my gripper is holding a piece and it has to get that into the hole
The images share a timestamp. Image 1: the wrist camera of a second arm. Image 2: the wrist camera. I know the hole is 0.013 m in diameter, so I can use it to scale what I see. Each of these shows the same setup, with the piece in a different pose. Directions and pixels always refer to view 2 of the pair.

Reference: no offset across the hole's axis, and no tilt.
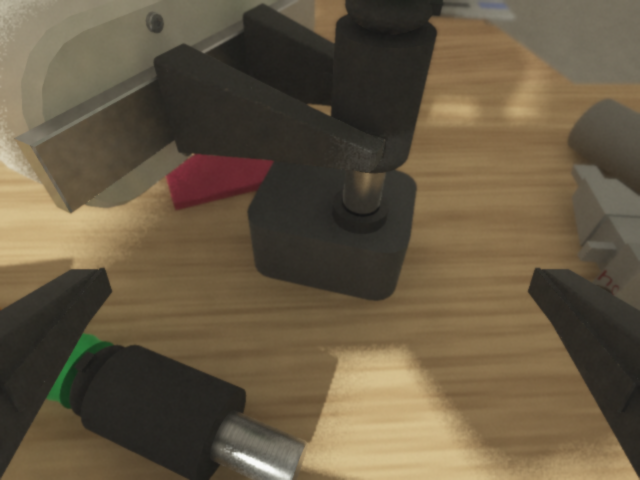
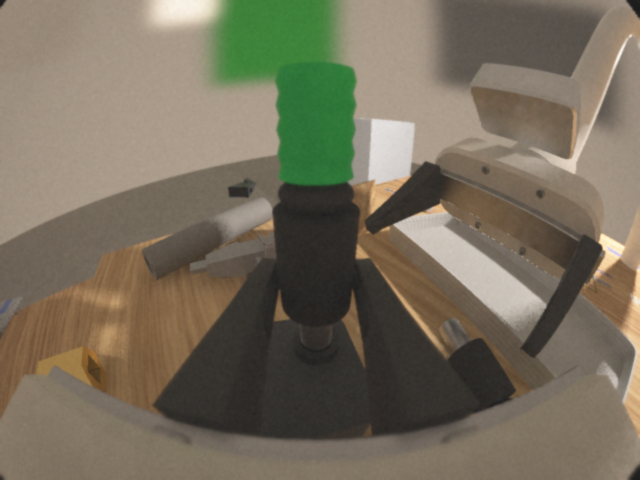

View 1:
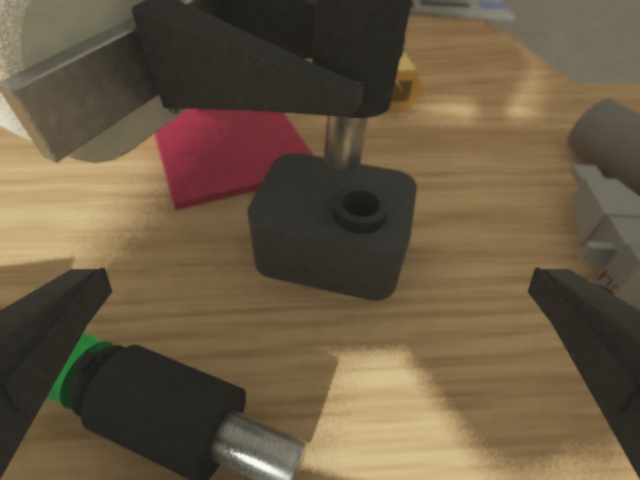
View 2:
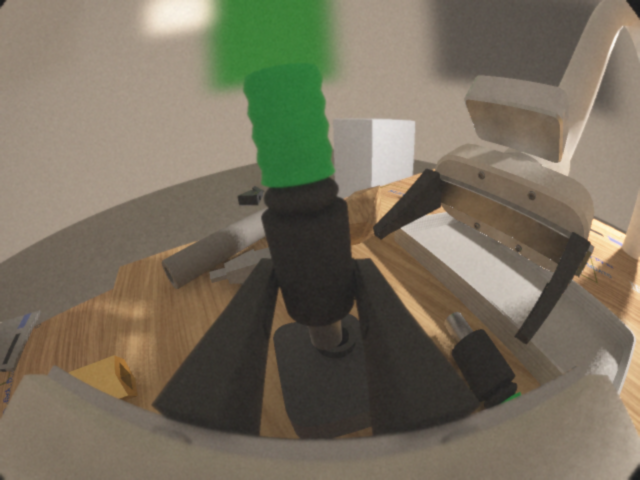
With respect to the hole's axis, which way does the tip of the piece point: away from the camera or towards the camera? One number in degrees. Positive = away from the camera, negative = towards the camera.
0
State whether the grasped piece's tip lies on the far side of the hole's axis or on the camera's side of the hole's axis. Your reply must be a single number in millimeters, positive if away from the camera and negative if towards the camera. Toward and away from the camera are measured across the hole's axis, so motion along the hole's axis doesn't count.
-10.1
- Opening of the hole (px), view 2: (335, 335)

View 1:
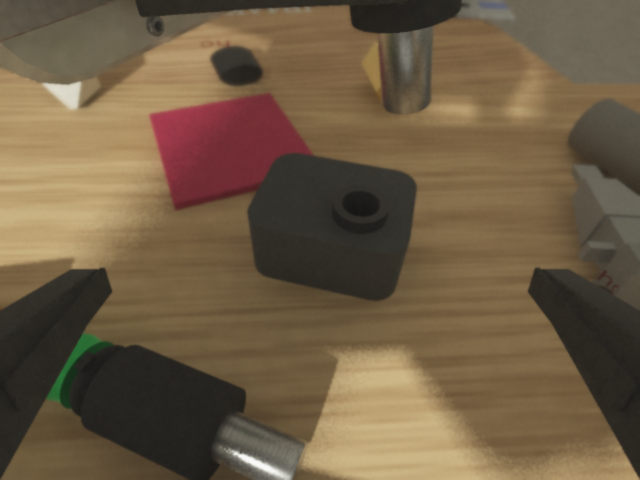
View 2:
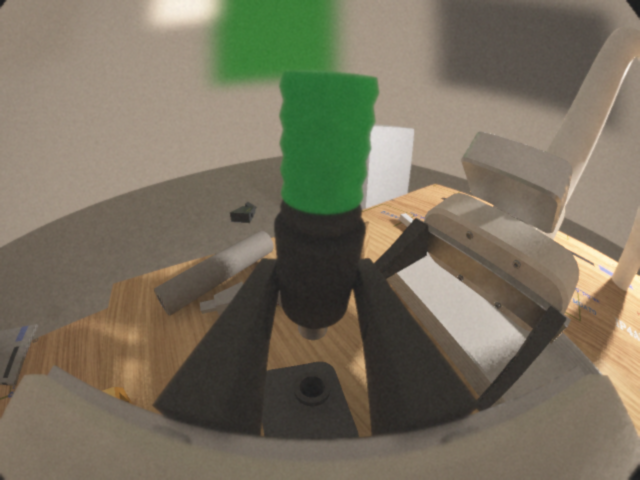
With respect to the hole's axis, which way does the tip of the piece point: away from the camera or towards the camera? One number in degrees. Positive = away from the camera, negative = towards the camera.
12
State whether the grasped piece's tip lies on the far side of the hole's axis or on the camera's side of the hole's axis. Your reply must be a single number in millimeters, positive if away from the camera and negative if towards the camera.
8.5
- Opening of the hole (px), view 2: (312, 386)
